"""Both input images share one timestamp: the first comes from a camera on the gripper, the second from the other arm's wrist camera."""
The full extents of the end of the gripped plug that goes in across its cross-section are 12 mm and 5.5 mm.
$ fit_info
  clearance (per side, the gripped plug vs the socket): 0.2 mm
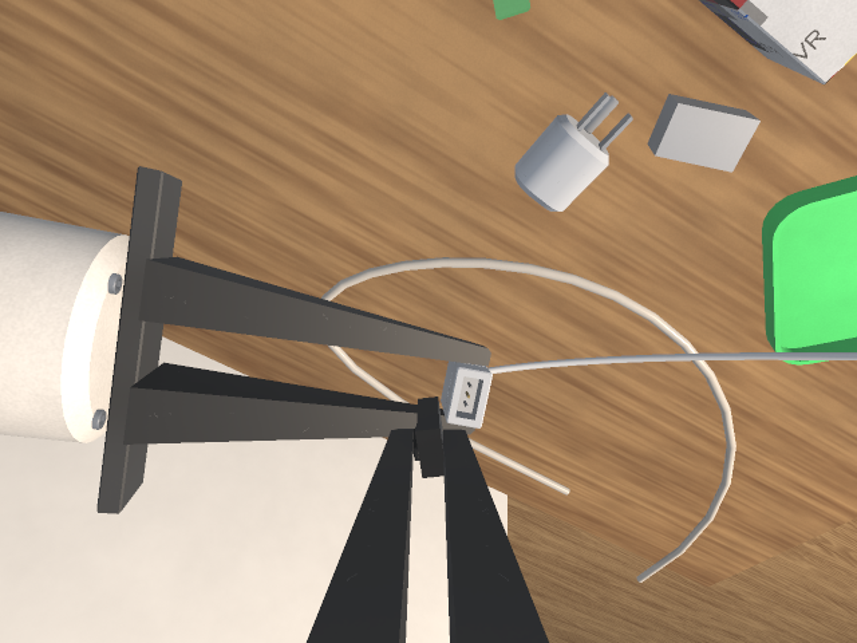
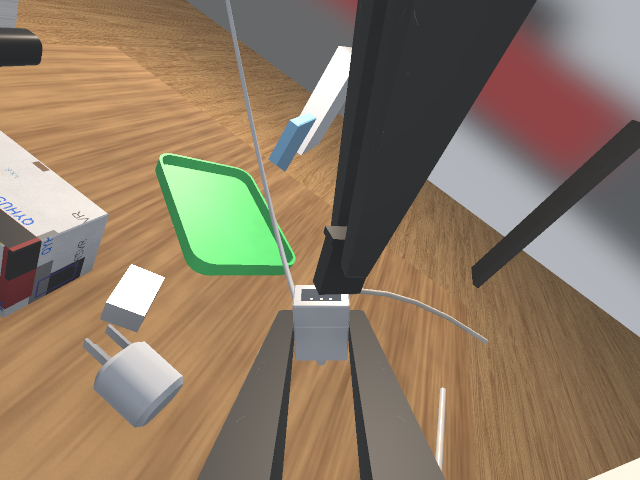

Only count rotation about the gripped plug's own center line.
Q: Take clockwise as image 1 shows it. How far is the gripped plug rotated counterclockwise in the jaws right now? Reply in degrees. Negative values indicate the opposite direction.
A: 7

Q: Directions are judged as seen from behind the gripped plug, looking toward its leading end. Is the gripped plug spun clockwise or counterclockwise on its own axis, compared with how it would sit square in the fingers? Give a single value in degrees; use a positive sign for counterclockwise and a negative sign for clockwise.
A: 7

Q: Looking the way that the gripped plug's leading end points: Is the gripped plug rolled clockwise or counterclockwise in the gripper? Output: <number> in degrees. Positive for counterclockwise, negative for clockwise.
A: 7
